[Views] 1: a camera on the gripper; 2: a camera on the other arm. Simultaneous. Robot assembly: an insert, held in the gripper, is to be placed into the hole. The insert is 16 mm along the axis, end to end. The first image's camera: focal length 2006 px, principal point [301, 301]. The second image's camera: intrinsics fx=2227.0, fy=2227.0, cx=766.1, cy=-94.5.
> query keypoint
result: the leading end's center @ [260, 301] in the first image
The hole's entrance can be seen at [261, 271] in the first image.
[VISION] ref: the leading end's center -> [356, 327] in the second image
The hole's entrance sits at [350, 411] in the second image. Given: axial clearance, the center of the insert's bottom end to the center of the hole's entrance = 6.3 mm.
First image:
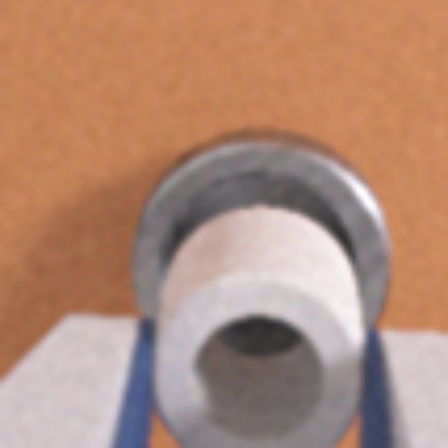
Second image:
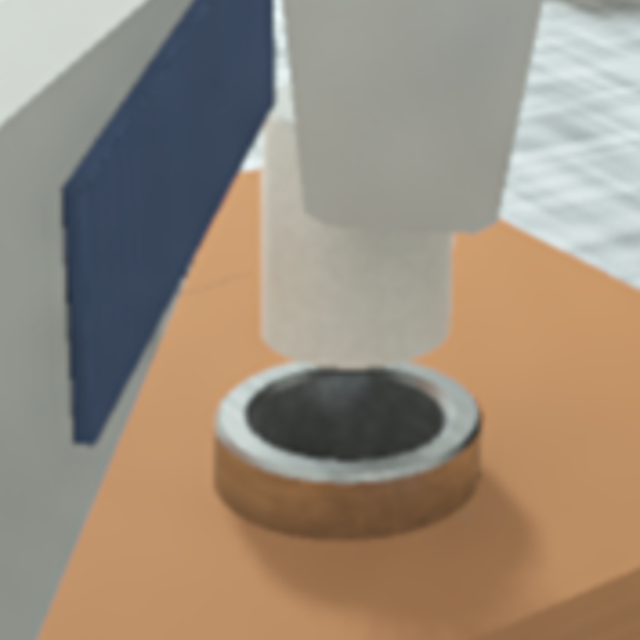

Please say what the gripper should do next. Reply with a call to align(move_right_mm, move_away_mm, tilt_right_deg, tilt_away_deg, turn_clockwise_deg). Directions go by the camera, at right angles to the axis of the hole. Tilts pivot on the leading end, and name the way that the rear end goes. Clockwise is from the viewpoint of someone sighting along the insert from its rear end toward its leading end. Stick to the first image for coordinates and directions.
align(0.0, -0.2, 0, 1, 0)
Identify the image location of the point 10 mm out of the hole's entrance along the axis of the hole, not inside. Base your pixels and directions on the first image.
[259, 315]
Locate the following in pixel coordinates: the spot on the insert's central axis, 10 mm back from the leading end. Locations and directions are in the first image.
[259, 346]
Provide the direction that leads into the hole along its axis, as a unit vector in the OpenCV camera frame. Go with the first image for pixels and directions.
[-0.01, -0.30, 0.95]
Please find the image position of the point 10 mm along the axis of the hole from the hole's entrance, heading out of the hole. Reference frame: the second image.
[355, 277]
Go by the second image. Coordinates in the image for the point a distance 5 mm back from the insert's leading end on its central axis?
[357, 259]
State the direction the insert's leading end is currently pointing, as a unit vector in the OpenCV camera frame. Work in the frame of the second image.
[-0.06, 0.97, 0.24]
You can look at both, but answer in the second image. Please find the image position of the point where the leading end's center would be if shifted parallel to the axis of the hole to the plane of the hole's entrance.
[353, 411]
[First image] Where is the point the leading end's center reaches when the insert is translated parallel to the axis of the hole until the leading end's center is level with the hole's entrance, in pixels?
[261, 274]
